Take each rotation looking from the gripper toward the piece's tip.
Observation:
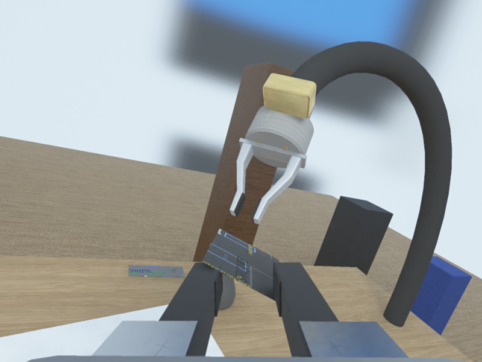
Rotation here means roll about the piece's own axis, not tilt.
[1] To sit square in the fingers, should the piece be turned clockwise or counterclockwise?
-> Counterclockwise
